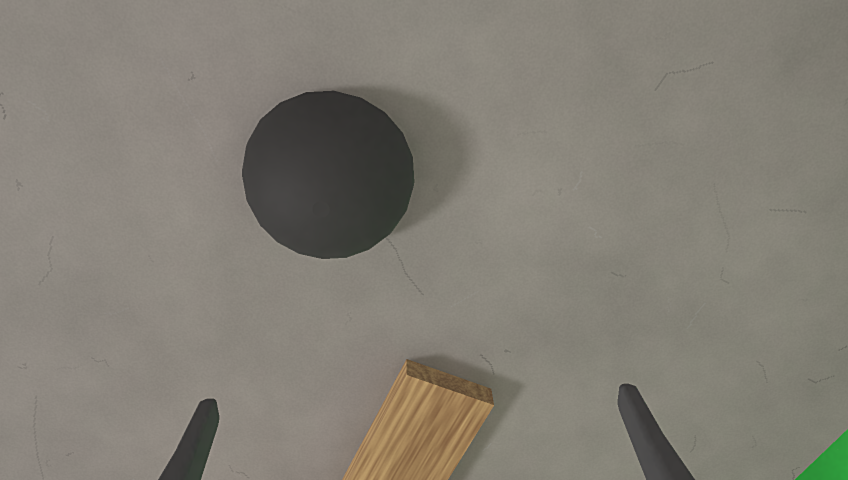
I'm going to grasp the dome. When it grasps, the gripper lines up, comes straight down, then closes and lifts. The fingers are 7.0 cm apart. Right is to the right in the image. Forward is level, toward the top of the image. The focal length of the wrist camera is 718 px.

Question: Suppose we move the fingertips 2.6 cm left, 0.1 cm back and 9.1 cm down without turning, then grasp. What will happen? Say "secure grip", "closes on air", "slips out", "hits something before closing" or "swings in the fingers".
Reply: slips out

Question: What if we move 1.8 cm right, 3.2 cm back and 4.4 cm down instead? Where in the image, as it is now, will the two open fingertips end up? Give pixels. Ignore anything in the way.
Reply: (347, 393) and (626, 383)
